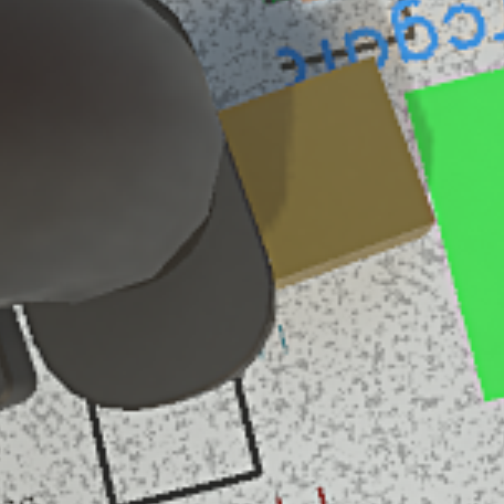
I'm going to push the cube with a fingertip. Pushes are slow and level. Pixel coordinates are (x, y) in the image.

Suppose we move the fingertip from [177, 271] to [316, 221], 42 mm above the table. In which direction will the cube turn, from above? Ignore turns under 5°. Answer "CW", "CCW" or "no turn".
CCW
